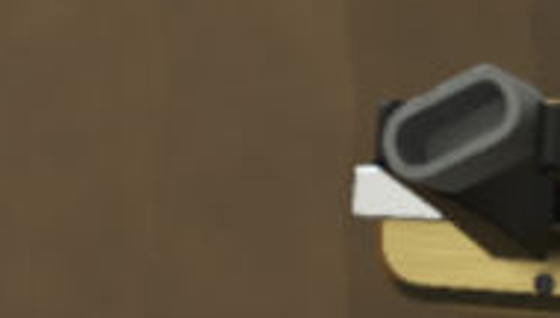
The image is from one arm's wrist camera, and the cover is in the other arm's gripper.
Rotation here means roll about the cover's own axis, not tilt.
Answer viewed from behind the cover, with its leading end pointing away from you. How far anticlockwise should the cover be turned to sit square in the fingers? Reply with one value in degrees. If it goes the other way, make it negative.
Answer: 26.3

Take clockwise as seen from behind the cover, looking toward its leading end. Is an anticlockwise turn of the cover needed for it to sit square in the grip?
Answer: yes
